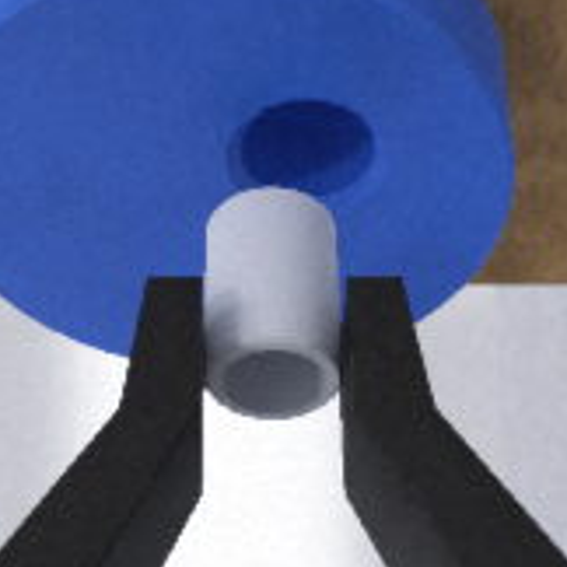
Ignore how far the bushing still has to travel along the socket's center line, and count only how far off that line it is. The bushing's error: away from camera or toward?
Away from the camera.

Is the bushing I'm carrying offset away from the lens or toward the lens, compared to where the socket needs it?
It's offset away from the lens.

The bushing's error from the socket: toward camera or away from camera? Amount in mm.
Away from camera, 1.6 mm.

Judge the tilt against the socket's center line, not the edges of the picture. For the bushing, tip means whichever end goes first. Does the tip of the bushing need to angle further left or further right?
Further right

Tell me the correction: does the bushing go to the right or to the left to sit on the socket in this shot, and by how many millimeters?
To the right, 3.8 millimeters

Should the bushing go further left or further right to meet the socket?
right
